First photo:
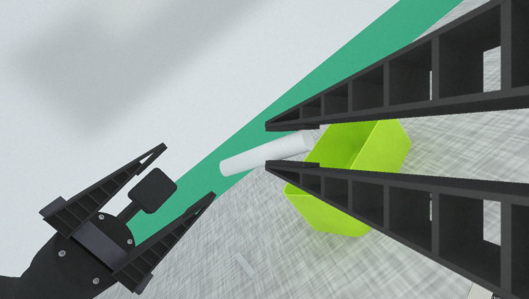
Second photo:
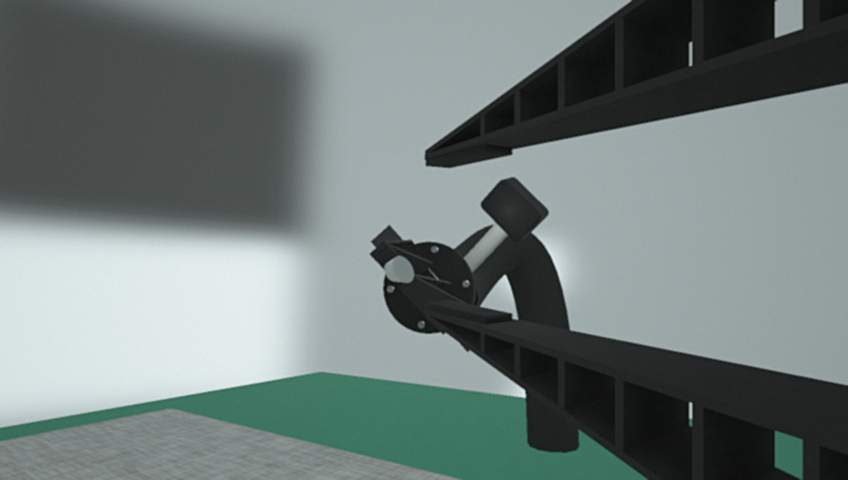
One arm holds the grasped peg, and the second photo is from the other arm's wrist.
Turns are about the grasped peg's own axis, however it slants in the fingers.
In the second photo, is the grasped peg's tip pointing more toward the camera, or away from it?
toward

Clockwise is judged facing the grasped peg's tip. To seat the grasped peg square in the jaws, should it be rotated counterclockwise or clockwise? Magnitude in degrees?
counterclockwise, 10.7°

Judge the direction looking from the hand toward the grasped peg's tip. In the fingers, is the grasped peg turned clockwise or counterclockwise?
counterclockwise

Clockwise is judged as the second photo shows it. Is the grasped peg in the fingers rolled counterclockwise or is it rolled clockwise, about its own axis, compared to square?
clockwise

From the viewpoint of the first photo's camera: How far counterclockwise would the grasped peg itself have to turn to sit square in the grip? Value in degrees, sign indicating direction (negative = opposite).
-10.7

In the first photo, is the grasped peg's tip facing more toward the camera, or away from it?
away
